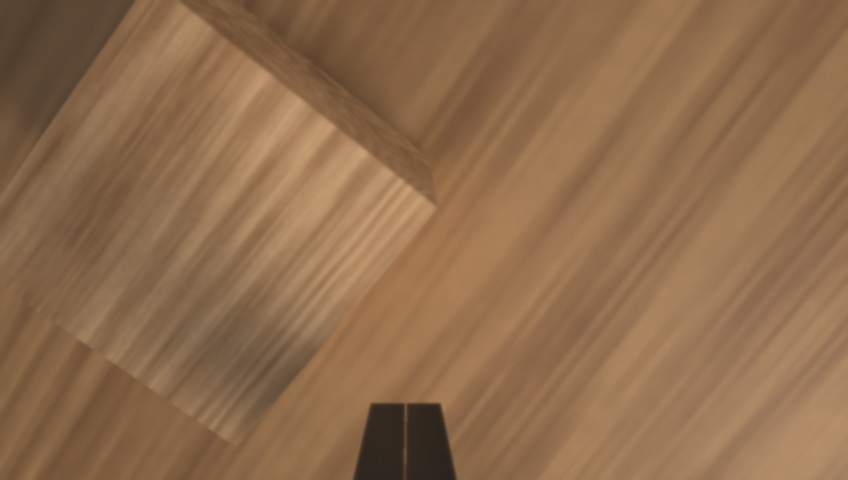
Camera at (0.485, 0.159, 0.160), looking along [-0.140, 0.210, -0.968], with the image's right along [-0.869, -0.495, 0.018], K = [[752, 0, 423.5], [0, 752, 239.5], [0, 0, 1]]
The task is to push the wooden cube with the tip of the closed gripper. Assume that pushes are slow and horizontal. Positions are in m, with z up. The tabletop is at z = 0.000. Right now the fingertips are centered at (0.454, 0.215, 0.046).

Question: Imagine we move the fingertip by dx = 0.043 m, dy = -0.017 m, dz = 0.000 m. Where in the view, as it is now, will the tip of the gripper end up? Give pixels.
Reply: (218, 232)

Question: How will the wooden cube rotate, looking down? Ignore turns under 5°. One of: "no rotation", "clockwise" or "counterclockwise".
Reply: no rotation

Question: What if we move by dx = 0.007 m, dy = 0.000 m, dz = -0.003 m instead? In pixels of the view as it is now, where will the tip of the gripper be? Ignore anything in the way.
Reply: (367, 409)

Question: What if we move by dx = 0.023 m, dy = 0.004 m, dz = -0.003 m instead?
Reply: (277, 387)

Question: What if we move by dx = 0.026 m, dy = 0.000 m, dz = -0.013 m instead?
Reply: (279, 338)

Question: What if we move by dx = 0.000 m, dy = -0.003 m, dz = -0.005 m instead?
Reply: (412, 412)
